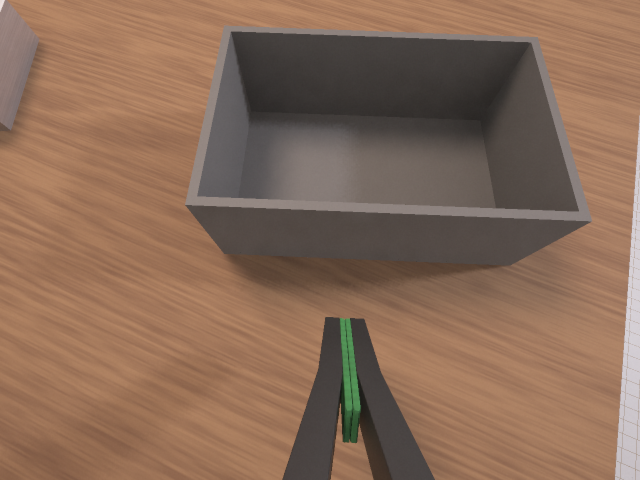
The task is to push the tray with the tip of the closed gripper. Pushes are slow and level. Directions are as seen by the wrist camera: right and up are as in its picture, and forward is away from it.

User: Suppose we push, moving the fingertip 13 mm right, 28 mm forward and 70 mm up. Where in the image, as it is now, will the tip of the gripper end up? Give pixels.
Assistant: (367, 170)

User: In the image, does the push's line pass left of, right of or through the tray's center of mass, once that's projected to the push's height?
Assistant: Through it

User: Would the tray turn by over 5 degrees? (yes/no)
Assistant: no

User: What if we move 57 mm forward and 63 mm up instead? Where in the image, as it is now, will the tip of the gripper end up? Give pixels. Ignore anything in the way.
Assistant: (336, 191)

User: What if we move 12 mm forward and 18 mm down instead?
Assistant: (342, 364)

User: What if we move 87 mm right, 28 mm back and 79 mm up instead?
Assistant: (631, 100)

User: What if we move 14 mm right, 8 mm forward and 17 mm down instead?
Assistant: (375, 367)

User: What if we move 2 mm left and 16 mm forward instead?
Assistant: (336, 321)

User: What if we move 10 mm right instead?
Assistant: (370, 332)
